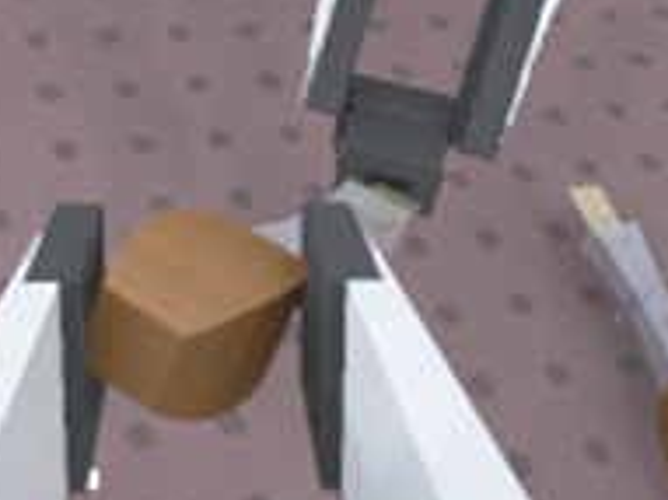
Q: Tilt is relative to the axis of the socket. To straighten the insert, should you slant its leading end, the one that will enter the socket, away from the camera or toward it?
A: toward
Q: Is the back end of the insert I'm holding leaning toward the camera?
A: Yes.
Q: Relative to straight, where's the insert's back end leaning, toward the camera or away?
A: It's leaning toward the camera.
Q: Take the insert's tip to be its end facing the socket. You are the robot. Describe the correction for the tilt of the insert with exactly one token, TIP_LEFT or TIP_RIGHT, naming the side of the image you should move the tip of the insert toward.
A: TIP_LEFT
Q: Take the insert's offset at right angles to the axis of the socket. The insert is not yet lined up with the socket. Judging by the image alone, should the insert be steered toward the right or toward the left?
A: Toward the left
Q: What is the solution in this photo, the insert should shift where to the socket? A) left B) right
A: A
